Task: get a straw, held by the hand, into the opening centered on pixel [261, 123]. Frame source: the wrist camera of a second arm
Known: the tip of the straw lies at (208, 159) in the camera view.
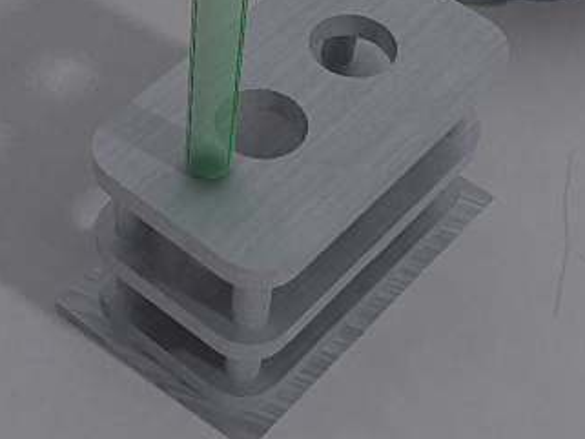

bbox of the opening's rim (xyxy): [214, 88, 308, 158]
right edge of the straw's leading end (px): (232, 162)
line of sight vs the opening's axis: 43 degrees
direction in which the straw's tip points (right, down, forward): [-0.06, 0.55, 0.83]
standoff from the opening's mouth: 1 mm
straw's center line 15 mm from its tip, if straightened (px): (214, 73)
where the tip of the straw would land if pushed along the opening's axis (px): (208, 164)
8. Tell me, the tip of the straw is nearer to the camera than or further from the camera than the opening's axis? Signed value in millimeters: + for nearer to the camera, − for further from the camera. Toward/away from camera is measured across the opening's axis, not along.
+8
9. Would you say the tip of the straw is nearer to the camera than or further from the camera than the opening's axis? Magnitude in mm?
8 mm nearer
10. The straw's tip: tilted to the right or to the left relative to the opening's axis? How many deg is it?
0 degrees
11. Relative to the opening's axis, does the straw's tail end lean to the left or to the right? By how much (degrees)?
0 degrees
